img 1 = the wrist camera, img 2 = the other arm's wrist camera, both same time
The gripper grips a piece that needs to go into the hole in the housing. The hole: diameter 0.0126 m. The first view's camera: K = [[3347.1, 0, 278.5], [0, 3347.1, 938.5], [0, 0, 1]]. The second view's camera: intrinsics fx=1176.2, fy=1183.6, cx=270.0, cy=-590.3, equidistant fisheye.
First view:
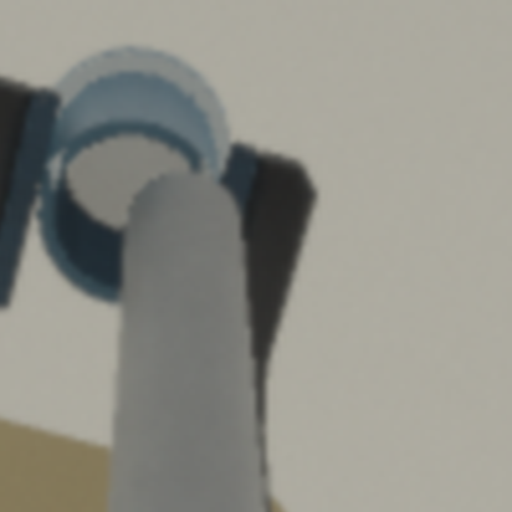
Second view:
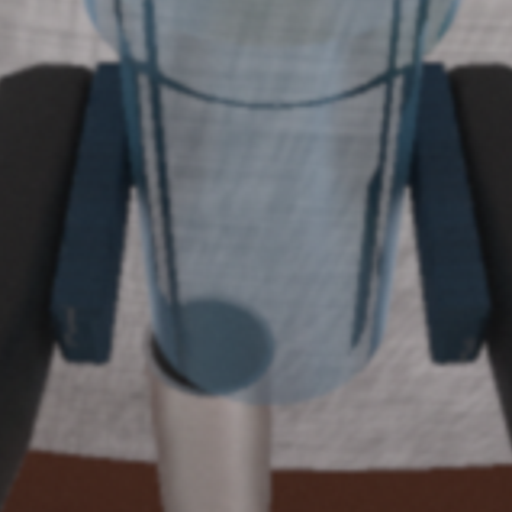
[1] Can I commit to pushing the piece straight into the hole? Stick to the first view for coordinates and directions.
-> No. Swing the piece's back end 2 deg toward the top of the picture, pivoting on its tip. Move the piece 4 mm left. Then push it straight in.
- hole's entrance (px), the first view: (129, 213)
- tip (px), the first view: (183, 228)
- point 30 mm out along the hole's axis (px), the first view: (125, 281)
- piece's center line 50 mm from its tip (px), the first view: (184, 386)
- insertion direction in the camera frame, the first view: [-0.03, -0.37, 0.93]
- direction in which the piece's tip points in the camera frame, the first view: [-0.03, -0.40, 0.91]
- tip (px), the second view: (208, 344)
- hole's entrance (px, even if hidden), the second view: (269, 308)
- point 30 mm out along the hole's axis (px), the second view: (268, 471)
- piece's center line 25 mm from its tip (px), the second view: (215, 479)
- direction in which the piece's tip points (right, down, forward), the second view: [0.01, -0.97, -0.24]
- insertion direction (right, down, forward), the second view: [0.00, -0.96, -0.28]
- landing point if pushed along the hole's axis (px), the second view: (204, 292)
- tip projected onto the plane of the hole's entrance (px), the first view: (182, 212)
